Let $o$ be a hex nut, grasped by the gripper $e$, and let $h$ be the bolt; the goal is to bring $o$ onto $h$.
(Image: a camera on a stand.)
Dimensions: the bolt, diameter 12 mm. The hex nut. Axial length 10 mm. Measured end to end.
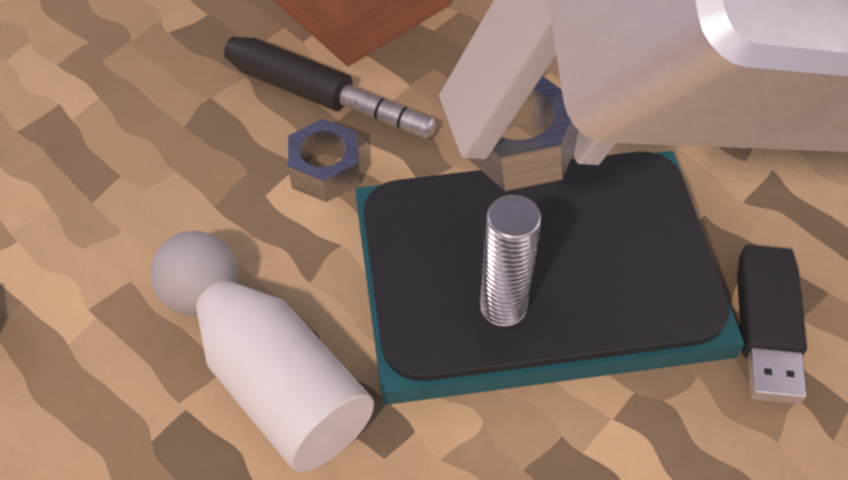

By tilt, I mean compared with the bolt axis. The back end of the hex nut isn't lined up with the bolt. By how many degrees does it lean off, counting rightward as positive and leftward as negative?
-8°
